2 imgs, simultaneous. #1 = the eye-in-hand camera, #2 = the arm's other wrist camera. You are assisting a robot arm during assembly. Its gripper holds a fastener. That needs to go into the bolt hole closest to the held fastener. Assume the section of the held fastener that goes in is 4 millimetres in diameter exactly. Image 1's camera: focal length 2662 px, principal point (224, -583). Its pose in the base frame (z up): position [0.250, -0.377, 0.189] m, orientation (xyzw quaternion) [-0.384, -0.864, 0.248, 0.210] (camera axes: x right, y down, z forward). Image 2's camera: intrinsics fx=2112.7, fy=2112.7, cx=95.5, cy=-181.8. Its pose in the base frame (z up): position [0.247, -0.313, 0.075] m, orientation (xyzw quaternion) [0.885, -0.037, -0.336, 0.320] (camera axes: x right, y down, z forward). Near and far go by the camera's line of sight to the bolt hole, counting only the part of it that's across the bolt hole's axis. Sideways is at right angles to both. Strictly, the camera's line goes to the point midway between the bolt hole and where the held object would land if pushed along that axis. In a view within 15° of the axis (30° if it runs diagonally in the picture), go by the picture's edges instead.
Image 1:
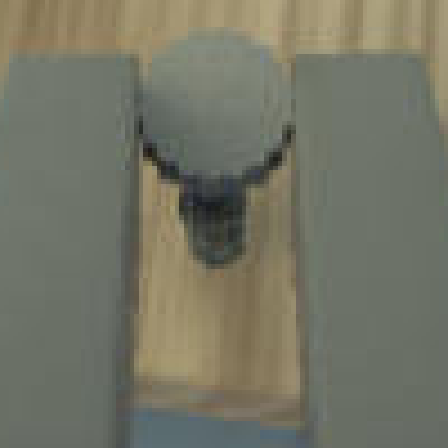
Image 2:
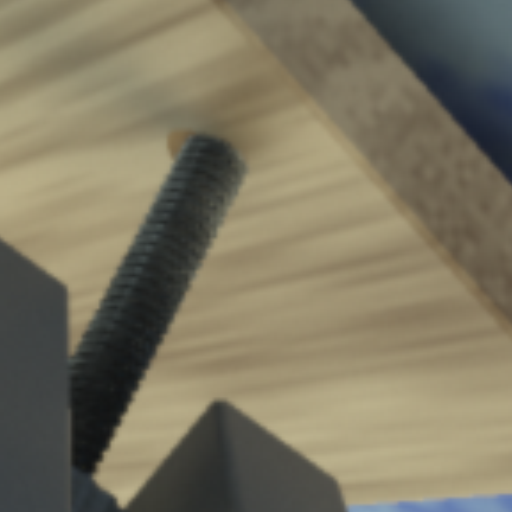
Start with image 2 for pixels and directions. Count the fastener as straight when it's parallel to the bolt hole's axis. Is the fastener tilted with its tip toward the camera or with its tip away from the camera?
It's tilted 2° with its tip toward the camera.
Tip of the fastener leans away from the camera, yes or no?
No
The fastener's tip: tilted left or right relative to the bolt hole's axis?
left
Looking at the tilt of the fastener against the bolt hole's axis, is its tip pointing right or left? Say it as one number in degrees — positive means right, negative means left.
-10
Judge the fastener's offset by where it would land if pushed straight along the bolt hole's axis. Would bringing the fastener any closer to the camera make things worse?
Yes
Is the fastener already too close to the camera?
Yes
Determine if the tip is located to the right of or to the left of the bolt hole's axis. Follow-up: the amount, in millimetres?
0 mm
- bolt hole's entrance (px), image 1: (213, 206)
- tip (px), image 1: (216, 241)
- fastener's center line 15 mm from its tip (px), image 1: (215, 159)
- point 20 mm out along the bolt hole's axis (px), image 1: (267, 92)
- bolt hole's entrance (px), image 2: (202, 161)
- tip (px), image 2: (217, 154)
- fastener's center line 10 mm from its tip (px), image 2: (140, 304)
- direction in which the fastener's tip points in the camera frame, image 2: [0.44, -0.70, 0.56]
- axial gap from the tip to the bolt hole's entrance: 0 mm
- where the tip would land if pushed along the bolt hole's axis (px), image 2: (222, 148)
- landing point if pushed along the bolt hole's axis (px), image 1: (214, 243)
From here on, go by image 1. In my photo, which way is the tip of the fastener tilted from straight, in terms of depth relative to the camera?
Away from the camera
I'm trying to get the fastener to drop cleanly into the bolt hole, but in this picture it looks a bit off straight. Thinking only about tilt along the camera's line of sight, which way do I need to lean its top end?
Away from the camera
